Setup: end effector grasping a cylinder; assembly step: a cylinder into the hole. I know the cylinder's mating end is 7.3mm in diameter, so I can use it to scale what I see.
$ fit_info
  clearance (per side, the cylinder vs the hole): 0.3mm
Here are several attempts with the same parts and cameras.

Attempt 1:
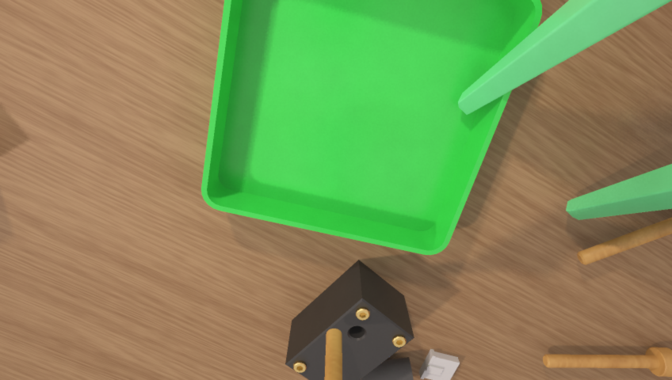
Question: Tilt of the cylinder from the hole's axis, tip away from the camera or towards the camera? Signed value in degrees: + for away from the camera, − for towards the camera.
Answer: -2
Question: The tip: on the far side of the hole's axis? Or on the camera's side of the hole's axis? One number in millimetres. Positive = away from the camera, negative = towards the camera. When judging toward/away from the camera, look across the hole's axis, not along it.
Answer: -7.9
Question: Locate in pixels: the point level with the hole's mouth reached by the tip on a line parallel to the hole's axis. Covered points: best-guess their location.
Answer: (334, 321)

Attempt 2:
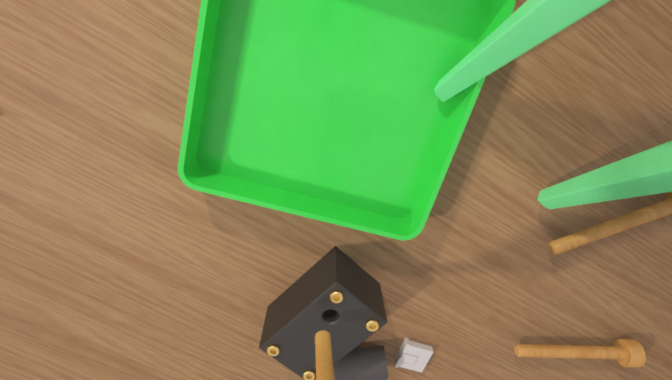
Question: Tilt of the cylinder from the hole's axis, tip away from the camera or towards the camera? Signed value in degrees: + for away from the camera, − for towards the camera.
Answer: -1
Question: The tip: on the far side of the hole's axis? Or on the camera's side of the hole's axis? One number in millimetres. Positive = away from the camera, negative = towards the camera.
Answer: 0.3
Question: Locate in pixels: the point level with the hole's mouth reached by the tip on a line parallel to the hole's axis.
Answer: (323, 317)

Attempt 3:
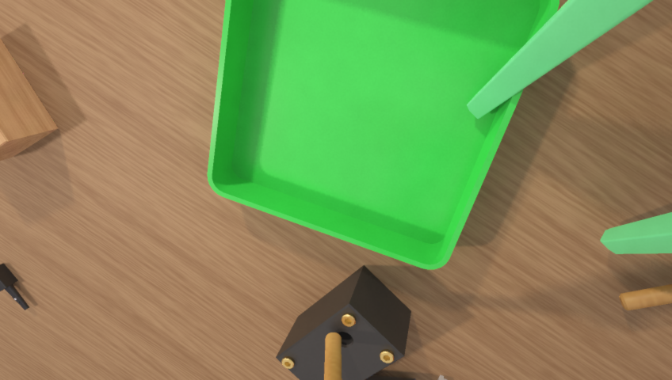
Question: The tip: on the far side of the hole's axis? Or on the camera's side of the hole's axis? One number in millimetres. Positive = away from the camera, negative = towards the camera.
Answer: -1.0
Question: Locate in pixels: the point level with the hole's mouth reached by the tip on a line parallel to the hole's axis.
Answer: (334, 333)

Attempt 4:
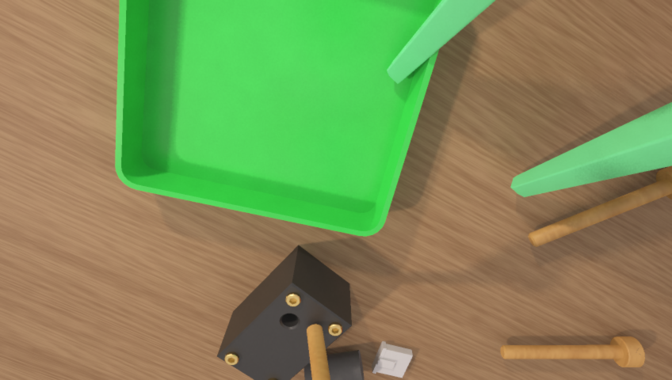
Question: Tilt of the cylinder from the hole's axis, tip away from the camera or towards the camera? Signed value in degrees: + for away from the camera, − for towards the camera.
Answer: -6
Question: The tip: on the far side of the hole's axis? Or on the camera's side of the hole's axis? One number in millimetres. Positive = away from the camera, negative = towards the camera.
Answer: 2.1
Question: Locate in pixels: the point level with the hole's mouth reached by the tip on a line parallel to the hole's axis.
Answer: (314, 327)

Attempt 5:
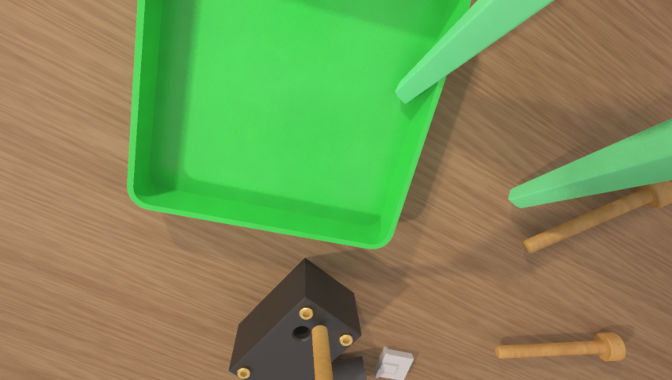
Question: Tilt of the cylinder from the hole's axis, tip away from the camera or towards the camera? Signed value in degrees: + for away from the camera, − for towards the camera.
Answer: -5
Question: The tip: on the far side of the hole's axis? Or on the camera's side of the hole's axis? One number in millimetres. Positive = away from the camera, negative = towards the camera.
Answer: -4.3
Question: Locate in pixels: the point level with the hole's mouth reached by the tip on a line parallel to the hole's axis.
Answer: (319, 325)

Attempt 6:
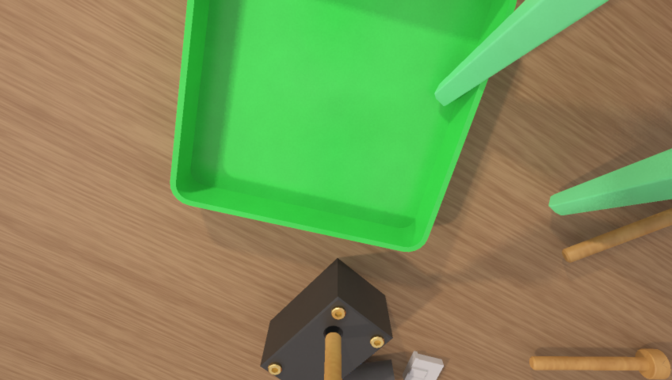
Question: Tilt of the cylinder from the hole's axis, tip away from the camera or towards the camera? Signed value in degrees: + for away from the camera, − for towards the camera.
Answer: 0
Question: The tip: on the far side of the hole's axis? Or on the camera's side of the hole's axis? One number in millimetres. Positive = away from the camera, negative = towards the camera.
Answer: 0.0
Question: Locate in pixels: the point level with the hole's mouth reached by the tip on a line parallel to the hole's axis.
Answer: (333, 333)

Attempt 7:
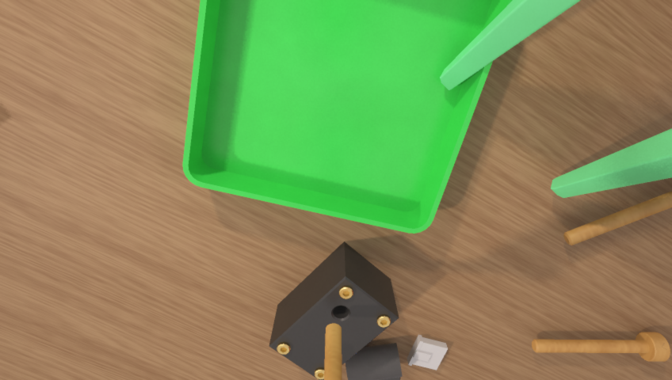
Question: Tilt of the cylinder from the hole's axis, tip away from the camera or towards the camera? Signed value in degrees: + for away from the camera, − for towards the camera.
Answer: -7
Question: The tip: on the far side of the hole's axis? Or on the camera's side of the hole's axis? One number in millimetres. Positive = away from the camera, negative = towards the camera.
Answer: -0.2
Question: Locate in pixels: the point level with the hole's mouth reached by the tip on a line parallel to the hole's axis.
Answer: (333, 312)
